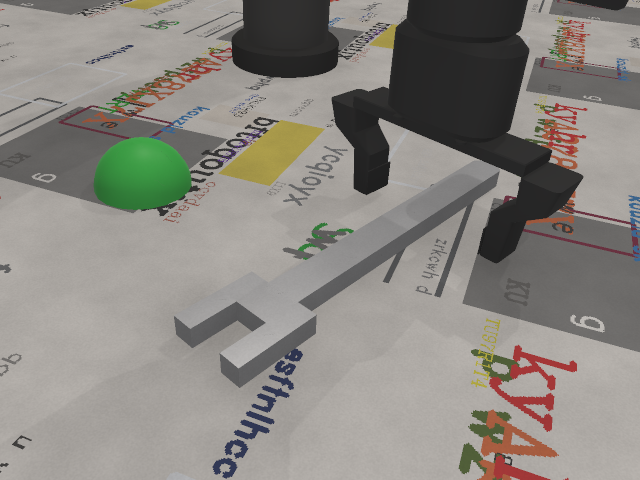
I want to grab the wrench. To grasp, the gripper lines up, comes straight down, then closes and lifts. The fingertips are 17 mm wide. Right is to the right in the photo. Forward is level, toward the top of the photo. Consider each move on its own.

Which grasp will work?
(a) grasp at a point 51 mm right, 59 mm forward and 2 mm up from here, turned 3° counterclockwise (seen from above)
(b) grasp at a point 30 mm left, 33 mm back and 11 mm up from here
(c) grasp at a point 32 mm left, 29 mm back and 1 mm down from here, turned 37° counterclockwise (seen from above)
(c)
